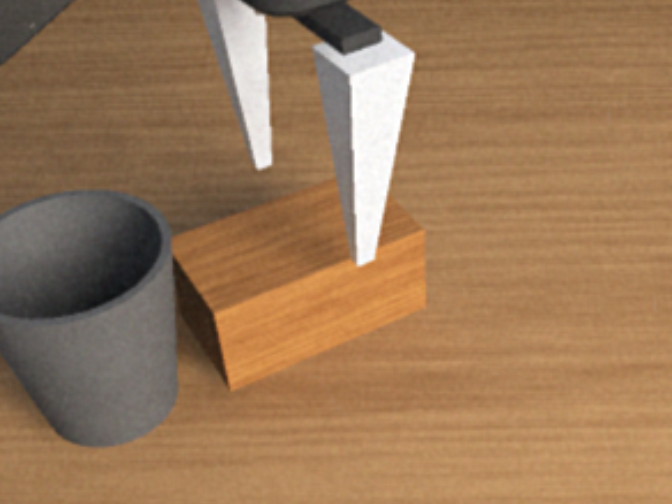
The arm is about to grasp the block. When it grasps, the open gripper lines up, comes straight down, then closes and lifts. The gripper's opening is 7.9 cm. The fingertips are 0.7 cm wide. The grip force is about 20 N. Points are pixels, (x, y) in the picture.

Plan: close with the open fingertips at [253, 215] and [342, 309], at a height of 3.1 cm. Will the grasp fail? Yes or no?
No
